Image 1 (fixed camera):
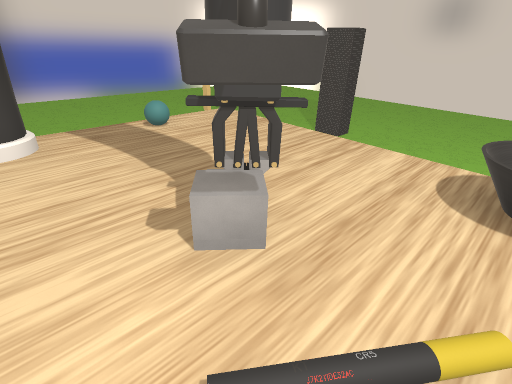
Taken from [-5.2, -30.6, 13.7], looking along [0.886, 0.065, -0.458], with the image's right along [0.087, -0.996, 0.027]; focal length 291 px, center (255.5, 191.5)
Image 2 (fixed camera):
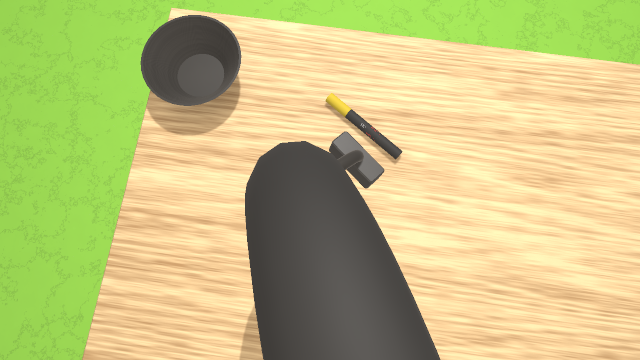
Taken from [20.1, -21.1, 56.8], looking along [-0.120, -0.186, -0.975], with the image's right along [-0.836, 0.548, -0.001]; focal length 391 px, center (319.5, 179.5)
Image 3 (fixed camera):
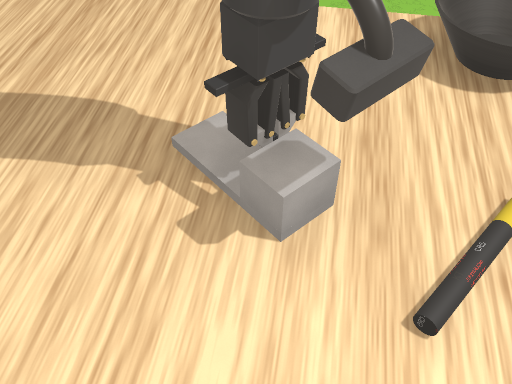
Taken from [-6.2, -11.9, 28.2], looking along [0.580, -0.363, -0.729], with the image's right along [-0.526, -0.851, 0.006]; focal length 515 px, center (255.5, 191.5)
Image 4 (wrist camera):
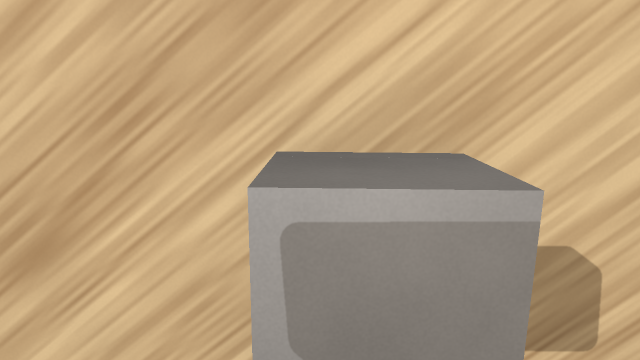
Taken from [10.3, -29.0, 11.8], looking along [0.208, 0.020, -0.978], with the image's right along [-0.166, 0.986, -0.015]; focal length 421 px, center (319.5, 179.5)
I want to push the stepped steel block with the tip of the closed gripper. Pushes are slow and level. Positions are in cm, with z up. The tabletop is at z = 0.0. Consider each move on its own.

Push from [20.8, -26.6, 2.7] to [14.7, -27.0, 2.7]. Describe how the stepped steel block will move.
It slides along with almost no turn.

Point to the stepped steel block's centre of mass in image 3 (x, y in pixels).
[270, 174]

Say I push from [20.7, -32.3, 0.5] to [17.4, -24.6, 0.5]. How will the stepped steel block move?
It slides, and turns counterclockwise by about 45° (seen from above).

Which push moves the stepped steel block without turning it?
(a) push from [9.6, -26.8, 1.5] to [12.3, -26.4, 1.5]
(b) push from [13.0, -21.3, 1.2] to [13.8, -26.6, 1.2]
(a)

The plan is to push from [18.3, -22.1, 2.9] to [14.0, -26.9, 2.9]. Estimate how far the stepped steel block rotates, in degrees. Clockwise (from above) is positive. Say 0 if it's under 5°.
-17

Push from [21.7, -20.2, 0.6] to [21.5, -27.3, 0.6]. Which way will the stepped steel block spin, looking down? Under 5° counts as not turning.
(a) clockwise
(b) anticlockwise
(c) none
a

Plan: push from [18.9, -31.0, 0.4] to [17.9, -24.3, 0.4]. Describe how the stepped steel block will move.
It slides, and turns counterclockwise by about 50° (seen from above).

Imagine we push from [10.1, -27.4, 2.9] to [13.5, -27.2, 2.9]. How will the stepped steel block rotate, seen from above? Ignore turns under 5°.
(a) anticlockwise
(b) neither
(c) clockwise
b

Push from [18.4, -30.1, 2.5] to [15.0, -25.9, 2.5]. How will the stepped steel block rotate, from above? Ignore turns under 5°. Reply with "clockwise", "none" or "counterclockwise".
none

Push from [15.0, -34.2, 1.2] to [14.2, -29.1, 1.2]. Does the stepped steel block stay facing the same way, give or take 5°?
No.

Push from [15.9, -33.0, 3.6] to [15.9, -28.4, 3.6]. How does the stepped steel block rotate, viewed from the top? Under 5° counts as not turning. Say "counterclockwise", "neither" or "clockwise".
neither

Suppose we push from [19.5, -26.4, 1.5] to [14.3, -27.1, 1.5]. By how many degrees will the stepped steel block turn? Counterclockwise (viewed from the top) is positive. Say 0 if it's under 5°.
0
